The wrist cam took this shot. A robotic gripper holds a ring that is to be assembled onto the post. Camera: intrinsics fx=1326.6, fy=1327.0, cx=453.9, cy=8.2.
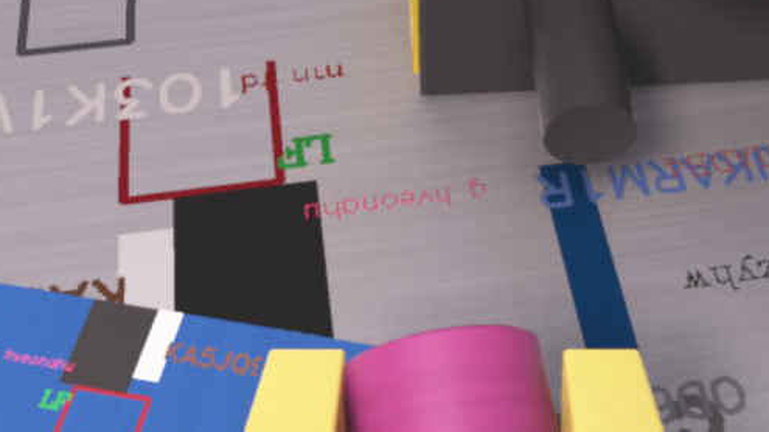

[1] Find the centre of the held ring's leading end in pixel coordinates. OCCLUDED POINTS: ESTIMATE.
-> x=440, y=357
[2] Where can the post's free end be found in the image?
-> x=590, y=135
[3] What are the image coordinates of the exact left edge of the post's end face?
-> x=543, y=141
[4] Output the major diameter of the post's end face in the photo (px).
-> 96 px
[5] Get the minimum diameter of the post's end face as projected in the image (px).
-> 59 px
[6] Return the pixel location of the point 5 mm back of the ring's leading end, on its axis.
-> x=448, y=406
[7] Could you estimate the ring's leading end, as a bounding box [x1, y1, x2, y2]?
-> [339, 323, 540, 388]
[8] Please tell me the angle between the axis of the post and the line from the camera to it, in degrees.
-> 52°
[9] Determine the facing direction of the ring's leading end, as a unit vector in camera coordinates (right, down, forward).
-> [-0.17, -0.85, 0.49]
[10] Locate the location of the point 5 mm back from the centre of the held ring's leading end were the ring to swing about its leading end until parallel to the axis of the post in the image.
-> x=443, y=402
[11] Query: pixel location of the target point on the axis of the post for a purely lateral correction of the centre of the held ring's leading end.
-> x=635, y=385
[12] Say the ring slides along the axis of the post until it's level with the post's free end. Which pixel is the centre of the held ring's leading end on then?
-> x=423, y=100
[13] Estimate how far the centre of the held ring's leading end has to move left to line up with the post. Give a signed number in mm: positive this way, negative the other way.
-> -19.9
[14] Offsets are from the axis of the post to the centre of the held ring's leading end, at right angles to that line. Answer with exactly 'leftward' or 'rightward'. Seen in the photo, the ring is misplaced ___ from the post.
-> leftward
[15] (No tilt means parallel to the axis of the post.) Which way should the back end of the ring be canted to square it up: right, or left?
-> It should be canted left.
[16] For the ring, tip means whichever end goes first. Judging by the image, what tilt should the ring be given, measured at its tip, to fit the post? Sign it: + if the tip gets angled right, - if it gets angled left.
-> 4°
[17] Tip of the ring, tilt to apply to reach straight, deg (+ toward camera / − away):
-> -15°
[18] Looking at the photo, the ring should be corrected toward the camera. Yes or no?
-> No
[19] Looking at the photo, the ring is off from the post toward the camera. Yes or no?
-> Yes
